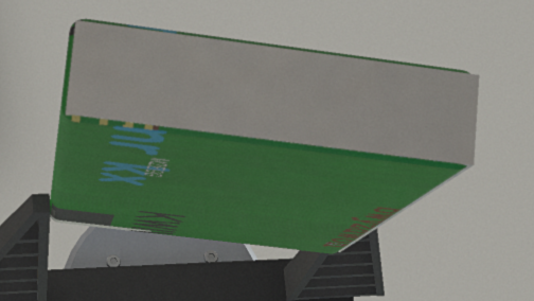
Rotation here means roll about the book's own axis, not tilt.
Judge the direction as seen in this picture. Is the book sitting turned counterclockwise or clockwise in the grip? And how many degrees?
9° clockwise

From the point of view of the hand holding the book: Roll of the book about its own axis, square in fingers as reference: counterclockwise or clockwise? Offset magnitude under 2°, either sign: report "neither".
Counterclockwise
